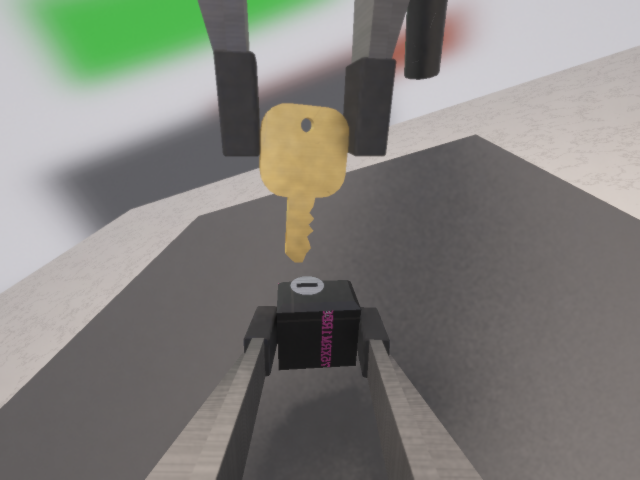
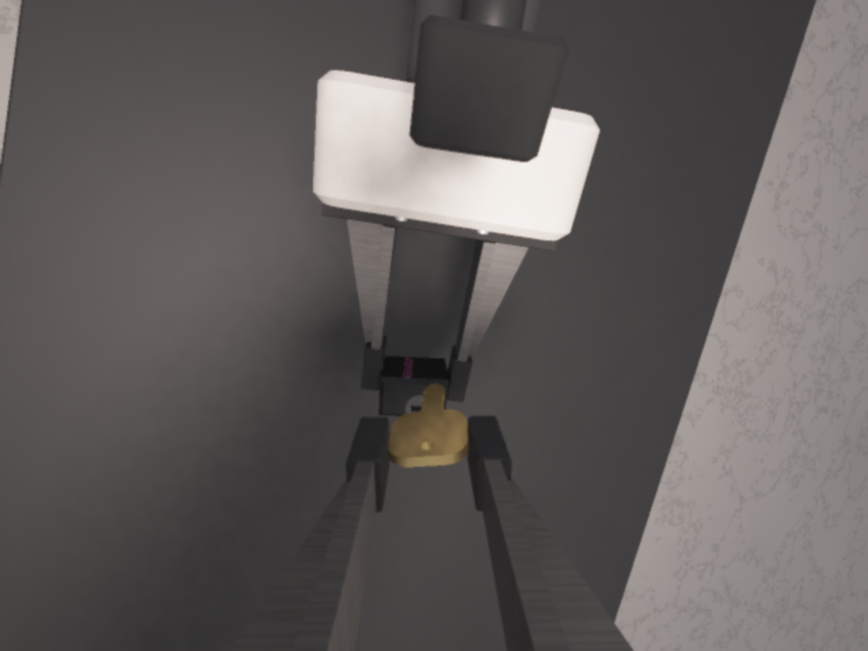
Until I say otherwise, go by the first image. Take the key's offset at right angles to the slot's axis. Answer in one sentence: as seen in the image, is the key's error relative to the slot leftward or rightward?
Its error is leftward.
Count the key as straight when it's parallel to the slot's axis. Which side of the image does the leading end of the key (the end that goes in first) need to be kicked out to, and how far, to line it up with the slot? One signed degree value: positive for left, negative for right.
-3.2°
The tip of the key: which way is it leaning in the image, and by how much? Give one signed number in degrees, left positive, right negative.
3.2°
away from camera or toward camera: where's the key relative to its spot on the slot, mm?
toward camera, 23.6 mm
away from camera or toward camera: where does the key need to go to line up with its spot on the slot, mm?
away from camera, 23.6 mm
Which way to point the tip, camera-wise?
Away from the camera.
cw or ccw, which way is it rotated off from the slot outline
ccw
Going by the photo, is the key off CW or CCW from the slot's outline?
It's off 9.6° CCW.
